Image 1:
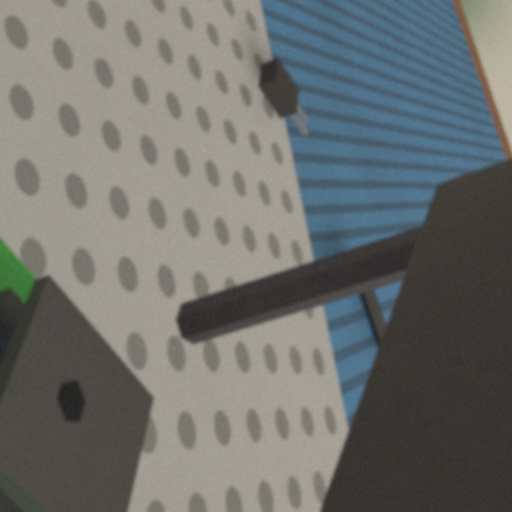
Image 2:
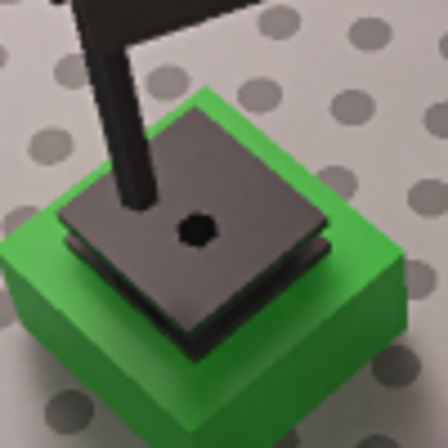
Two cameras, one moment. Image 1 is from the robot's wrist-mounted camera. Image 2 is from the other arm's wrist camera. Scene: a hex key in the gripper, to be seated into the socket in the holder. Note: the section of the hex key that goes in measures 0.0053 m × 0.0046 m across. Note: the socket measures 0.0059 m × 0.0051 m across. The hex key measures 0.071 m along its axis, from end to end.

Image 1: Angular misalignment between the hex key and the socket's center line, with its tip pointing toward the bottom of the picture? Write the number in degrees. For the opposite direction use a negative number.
0.8

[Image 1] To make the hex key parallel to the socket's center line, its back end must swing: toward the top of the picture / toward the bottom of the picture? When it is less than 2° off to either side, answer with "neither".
neither

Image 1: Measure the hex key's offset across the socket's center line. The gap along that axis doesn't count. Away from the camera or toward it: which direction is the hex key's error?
Away from the camera.

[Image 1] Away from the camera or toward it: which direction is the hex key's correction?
Toward the camera.
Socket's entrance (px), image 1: [71, 399]
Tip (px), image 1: [185, 324]
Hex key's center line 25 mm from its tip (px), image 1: [363, 268]
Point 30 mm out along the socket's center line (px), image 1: [283, 340]
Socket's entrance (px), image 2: [197, 230]
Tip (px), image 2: [140, 197]
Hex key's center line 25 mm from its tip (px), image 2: [111, 76]
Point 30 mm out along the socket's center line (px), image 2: [170, 92]
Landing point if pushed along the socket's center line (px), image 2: [155, 261]
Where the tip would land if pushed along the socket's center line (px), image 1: [87, 353]

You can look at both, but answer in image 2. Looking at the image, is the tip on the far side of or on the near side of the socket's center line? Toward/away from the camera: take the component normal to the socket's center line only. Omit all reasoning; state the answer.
Near side

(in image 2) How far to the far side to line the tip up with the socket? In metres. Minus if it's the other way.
0.003
